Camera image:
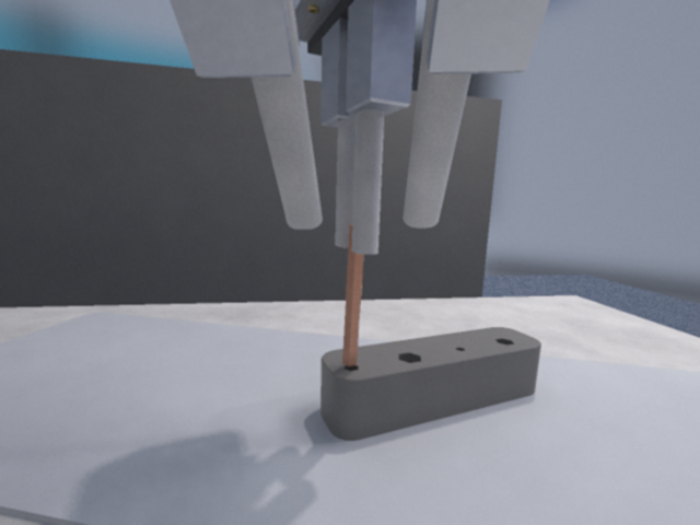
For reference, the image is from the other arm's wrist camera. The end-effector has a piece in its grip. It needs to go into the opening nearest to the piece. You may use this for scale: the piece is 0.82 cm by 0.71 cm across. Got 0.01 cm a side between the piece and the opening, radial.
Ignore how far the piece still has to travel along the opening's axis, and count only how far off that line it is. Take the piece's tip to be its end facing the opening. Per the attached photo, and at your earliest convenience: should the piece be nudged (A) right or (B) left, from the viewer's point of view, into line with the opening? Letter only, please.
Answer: A
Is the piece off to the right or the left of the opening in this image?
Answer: The left
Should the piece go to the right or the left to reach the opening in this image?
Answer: The right
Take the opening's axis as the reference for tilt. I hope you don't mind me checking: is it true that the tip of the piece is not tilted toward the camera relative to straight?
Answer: Yes
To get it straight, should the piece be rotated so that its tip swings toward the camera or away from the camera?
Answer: Toward the camera
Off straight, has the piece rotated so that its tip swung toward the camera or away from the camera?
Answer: Away from the camera
